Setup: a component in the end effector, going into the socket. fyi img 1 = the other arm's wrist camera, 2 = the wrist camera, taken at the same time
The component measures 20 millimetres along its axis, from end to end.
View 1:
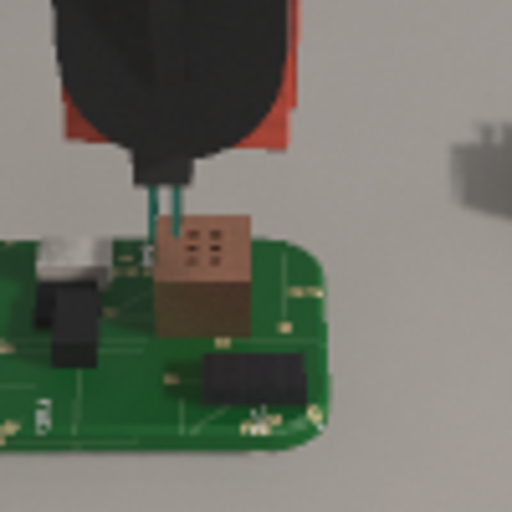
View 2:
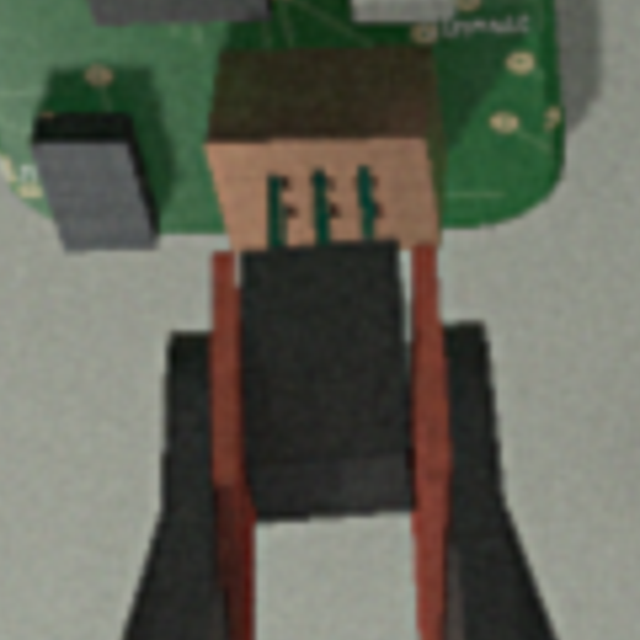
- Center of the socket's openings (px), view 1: x=203, y=246
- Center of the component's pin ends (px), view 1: x=165, y=224
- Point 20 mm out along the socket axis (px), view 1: x=201, y=78
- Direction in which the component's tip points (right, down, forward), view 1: [0.02, 0.86, 0.52]
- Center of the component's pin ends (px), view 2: x=321, y=187
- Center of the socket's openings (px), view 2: x=325, y=197
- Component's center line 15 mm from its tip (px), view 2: x=328, y=405
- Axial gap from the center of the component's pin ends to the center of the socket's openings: 2.5 mm
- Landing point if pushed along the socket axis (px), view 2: x=325, y=153
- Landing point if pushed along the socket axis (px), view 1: x=166, y=244

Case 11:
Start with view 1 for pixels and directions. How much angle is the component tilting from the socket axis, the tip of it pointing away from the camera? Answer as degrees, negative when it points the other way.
-6

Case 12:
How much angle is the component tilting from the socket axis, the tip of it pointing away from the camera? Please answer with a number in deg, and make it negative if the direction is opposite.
-6

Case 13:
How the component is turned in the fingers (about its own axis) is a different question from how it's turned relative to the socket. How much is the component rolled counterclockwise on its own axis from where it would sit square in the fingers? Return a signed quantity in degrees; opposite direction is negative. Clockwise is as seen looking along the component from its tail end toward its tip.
5

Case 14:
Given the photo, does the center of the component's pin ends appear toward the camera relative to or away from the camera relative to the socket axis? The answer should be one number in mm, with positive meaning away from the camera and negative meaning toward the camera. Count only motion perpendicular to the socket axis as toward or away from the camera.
0.6

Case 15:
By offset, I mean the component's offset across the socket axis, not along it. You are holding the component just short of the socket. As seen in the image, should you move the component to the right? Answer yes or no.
Yes

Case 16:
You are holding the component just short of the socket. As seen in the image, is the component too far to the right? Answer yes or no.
No

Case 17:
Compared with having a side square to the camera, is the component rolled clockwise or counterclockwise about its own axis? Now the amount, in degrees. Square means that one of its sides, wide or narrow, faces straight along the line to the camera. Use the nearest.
Hard to tell from this view: probably between 25° clockwise and 14° counterclockwise. I'd look again from closer, or from another side.

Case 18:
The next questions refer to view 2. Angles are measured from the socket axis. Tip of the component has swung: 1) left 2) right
1

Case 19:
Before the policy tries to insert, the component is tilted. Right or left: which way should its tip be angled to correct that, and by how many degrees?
Right, 6 degrees
